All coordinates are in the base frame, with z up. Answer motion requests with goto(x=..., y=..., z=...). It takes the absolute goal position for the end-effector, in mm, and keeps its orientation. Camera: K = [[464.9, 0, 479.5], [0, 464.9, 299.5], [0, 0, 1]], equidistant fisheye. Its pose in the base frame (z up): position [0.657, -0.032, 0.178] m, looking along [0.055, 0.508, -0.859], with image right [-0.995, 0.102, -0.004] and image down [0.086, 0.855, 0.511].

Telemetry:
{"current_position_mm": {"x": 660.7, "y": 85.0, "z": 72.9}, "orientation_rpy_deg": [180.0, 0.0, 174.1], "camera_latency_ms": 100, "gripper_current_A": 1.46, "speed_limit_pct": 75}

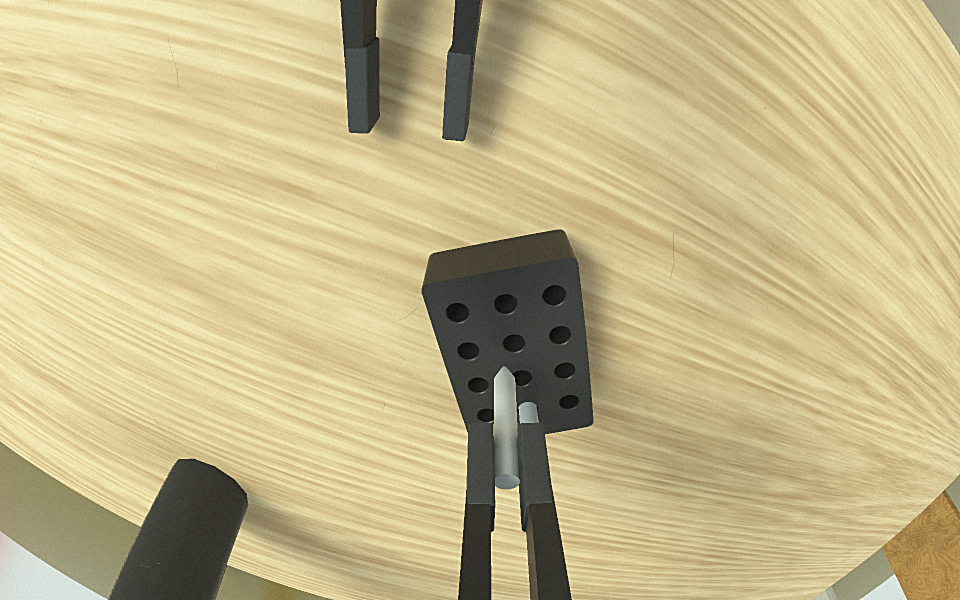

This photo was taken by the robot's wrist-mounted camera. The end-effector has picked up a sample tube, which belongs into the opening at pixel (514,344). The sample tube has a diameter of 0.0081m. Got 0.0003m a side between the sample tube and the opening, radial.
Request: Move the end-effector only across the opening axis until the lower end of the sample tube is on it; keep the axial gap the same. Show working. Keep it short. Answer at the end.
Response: Now at {"x": 660.7, "y": 85.0, "z": 72.9}
Move by {"x": -4.7, "y": -6.1, "z": 0.0}
x: 660.7 - 4.7 = 656.0
y: 85.0 - 6.1 = 78.9
z: 72.9 + 0.0 = 72.9
Answer: goto(x=656.0, y=78.9, z=72.9)
